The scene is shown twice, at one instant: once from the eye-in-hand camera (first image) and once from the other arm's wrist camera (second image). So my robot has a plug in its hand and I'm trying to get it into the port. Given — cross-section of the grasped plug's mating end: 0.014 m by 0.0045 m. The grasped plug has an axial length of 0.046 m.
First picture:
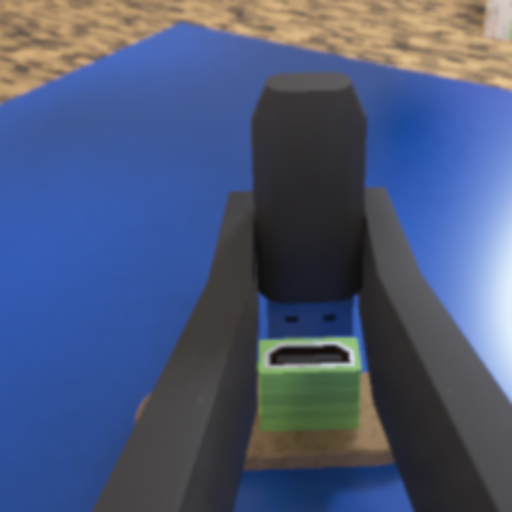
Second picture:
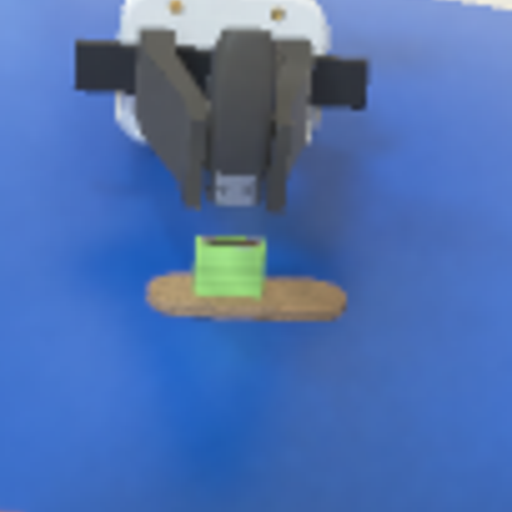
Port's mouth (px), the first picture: (309, 354)
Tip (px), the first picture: (309, 329)
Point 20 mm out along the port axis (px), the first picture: (309, 261)
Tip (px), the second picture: (233, 203)
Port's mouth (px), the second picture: (230, 242)
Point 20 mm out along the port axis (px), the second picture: (236, 169)
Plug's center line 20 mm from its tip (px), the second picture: (239, 129)
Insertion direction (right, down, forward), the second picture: [-0.08, 0.96, 0.28]
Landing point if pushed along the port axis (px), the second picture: (230, 236)
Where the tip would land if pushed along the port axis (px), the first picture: (309, 372)
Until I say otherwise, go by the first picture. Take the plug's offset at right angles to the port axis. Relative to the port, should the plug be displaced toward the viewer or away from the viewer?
Away from the viewer
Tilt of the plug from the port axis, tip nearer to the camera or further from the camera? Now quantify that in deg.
Further, 0.9°
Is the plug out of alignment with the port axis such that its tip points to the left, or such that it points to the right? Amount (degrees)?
Right, 0.5°
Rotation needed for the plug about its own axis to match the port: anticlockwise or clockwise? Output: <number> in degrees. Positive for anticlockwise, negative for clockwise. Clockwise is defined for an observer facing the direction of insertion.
0.0
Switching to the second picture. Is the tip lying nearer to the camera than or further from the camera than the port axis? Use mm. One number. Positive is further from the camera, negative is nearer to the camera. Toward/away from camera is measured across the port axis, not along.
4
